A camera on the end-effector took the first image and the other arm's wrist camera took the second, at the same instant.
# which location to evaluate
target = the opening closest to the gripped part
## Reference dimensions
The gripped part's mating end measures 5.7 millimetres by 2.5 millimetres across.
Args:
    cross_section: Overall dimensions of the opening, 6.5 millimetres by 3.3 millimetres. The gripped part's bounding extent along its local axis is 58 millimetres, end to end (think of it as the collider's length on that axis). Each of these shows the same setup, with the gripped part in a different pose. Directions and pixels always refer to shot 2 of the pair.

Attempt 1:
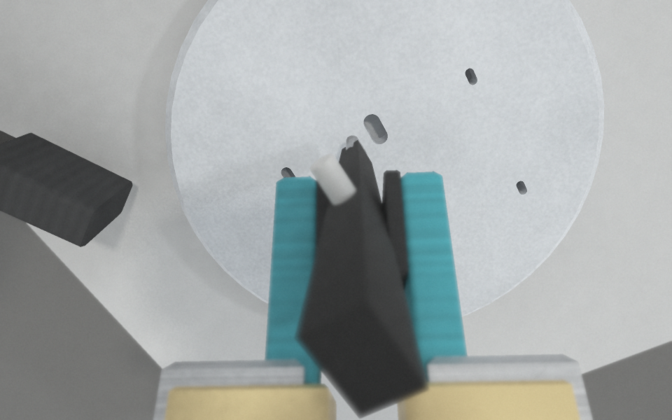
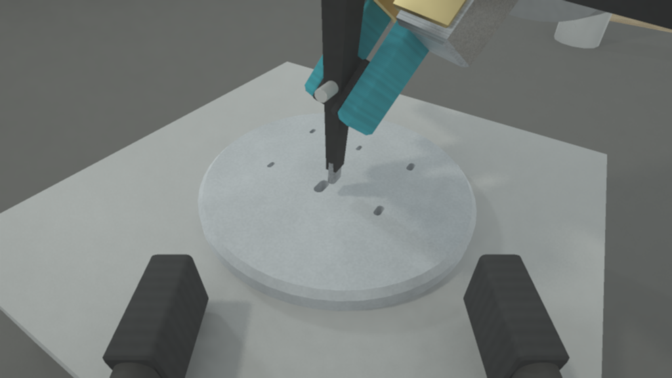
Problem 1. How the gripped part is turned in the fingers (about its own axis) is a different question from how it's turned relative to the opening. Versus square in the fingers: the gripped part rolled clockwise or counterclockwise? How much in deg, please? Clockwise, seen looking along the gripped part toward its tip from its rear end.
counterclockwise, 29°

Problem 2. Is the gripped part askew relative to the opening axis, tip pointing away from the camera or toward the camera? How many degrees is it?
0°

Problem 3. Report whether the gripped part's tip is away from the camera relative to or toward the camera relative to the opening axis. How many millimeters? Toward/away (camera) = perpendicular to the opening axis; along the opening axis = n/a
toward, 2.1 mm

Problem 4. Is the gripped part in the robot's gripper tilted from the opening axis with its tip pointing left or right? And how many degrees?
0°

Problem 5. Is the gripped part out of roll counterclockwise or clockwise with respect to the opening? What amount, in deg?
counterclockwise, 1°
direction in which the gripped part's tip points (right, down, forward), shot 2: [-0.04, 0.75, 0.66]
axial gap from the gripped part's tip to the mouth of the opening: 4.9 mm

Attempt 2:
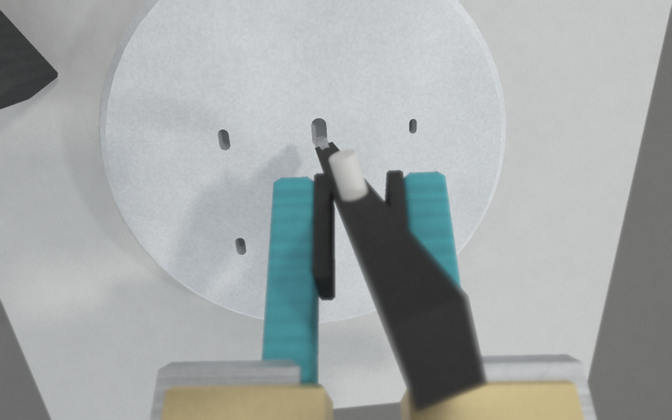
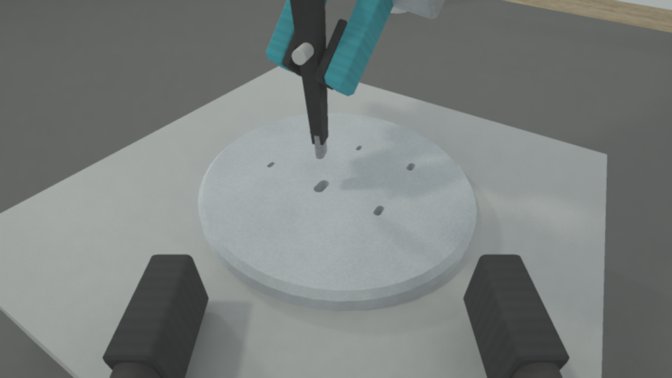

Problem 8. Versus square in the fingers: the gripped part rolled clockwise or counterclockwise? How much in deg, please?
counterclockwise, 14°

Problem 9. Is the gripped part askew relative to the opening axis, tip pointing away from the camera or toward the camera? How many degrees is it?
toward, 3°

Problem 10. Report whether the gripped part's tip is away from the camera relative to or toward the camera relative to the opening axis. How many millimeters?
away, 0.1 mm

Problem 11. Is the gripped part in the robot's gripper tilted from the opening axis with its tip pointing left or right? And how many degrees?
right, 5°

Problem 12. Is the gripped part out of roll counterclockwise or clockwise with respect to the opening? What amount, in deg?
counterclockwise, 14°
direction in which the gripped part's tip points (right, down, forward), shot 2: [0.05, 0.79, 0.61]
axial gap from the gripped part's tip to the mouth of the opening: 12.5 mm

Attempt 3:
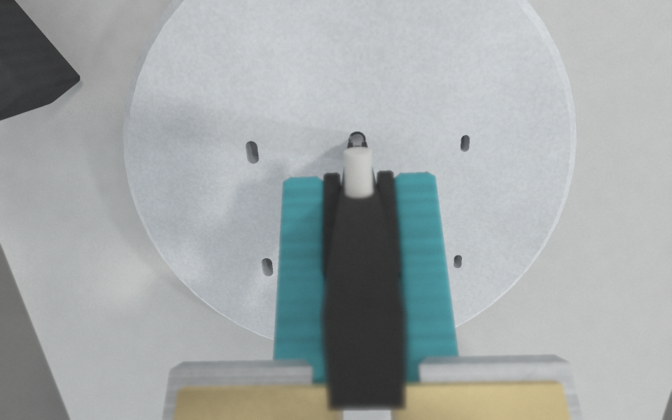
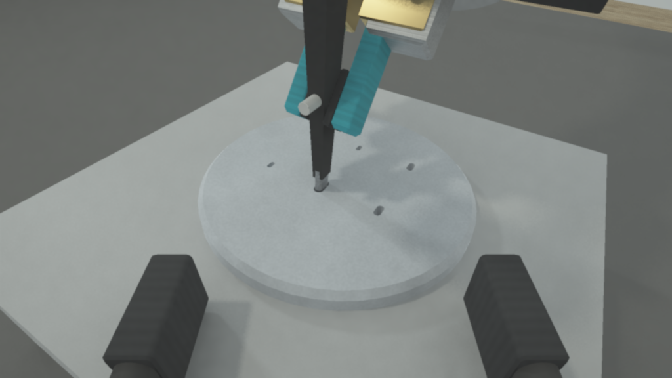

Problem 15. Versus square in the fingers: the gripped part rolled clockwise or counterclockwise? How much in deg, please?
0°

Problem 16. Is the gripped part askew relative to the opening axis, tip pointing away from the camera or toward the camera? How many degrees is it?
0°

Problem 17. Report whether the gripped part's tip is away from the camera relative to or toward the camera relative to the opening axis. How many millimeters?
0.0 mm

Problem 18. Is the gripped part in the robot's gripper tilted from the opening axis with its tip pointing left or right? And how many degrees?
0°

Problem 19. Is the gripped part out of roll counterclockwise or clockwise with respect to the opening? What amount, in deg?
0°
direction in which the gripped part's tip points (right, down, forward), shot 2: [-0.04, 0.75, 0.66]
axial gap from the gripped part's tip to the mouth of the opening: 0.1 mm

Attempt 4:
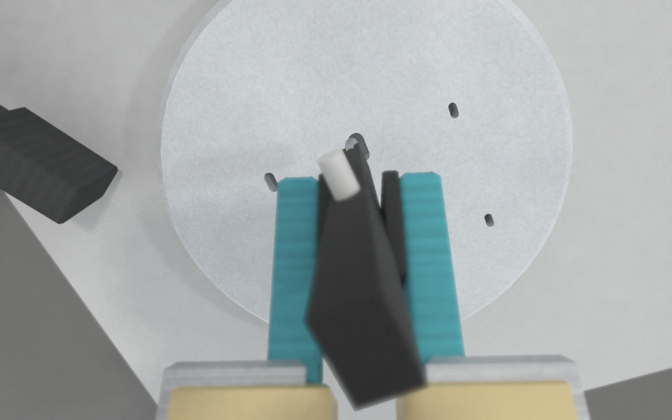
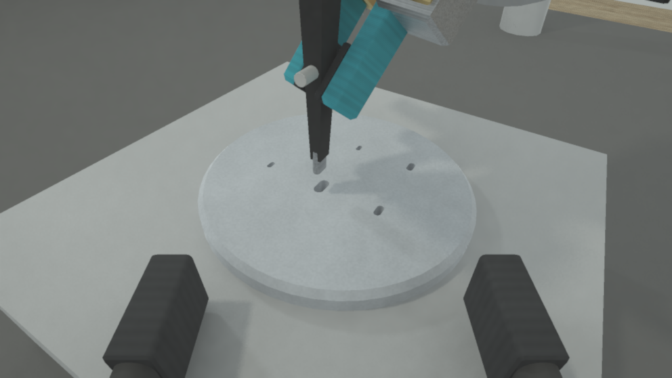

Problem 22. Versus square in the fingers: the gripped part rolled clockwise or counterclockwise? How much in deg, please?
counterclockwise, 22°

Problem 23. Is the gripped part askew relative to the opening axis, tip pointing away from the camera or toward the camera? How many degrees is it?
toward, 1°

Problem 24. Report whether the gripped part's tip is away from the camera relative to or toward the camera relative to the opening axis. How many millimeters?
toward, 1.4 mm

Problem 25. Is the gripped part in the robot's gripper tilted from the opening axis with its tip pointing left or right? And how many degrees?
right, 1°

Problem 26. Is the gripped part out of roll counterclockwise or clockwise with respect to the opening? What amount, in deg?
counterclockwise, 2°
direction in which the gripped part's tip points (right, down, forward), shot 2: [-0.03, 0.77, 0.64]
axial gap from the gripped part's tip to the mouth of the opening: 7.9 mm

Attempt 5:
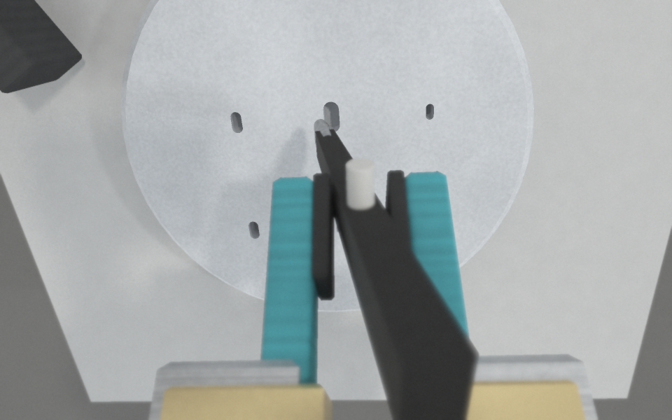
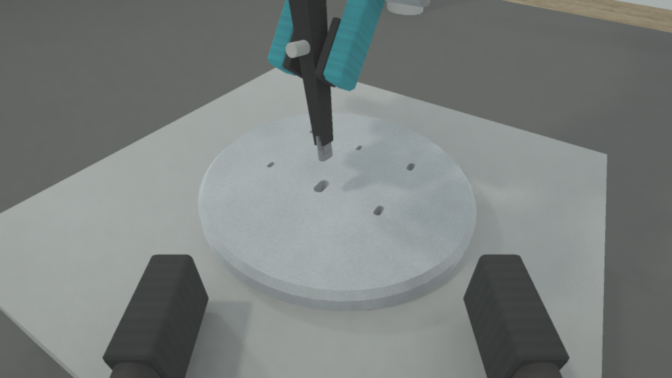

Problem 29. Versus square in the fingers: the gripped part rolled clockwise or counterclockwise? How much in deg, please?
clockwise, 1°

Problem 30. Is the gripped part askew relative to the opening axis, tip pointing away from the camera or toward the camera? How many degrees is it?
toward, 15°

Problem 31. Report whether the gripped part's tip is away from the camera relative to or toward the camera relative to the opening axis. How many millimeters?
toward, 0.7 mm

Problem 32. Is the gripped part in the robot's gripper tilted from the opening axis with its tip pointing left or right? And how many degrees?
right, 8°

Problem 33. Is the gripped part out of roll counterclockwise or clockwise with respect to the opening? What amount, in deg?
clockwise, 1°
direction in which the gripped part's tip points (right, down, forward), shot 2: [0.09, 0.89, 0.44]
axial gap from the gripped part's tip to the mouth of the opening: 11.7 mm

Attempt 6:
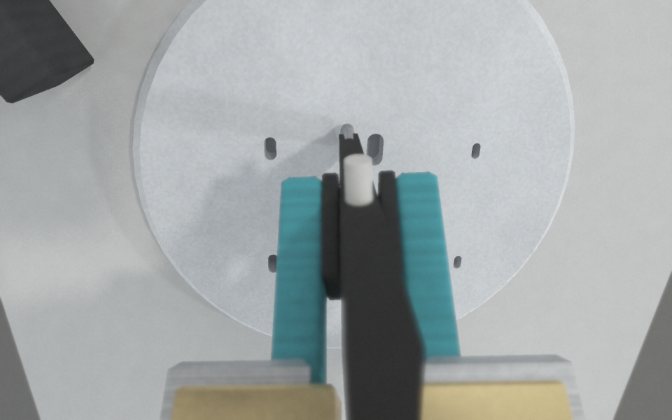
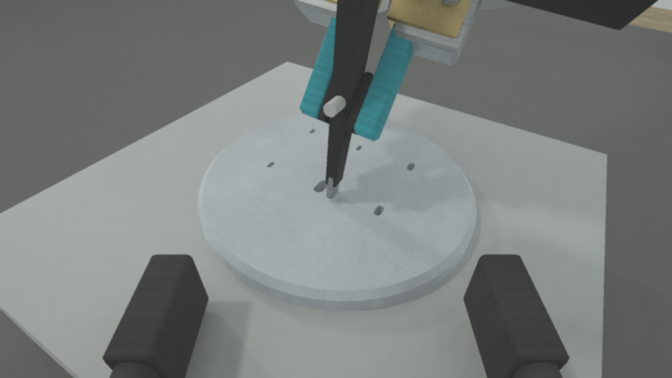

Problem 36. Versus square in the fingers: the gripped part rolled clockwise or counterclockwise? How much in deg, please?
0°

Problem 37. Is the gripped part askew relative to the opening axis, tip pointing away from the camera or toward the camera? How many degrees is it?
toward, 3°

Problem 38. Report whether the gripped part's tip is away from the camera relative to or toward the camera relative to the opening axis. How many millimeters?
toward, 5.4 mm

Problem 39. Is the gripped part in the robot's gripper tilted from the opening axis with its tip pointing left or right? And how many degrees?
left, 4°

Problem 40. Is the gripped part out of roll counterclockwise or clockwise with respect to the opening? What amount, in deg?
counterclockwise, 5°
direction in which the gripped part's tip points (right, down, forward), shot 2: [-0.11, 0.78, 0.61]
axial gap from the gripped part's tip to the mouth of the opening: 1.8 mm
